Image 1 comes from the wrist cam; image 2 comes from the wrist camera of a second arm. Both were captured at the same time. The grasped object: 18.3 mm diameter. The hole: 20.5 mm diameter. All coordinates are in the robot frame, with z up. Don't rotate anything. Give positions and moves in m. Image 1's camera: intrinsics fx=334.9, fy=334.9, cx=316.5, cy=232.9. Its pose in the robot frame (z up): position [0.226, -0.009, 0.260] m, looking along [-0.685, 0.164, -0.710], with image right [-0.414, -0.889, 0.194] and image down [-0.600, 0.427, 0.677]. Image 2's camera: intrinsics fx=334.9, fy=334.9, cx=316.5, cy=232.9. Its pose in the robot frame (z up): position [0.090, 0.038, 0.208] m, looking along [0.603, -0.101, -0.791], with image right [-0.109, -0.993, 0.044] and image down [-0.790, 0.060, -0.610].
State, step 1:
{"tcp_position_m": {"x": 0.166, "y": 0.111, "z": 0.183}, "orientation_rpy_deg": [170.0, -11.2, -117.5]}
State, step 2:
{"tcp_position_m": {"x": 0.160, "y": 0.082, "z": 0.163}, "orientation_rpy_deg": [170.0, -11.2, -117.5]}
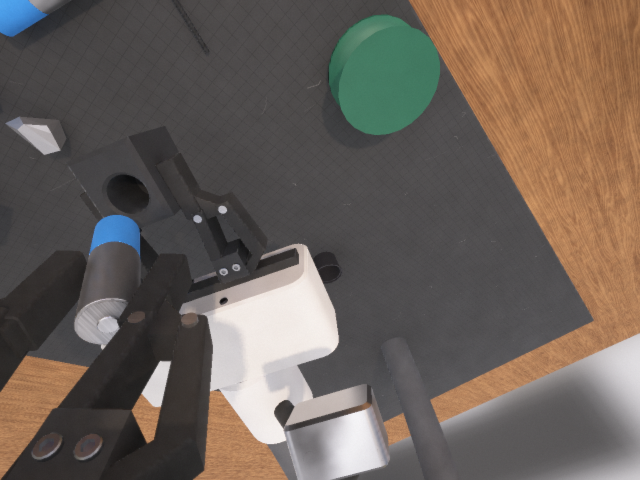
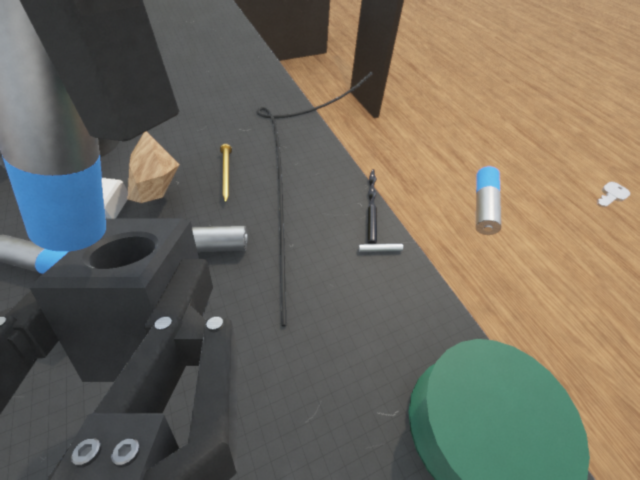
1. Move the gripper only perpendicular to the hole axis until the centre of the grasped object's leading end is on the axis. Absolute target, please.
{"x": 0.171, "y": 0.076, "z": 0.159}

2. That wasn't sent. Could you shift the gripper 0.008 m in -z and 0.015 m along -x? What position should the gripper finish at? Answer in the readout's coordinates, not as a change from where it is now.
{"x": 0.145, "y": 0.082, "z": 0.155}
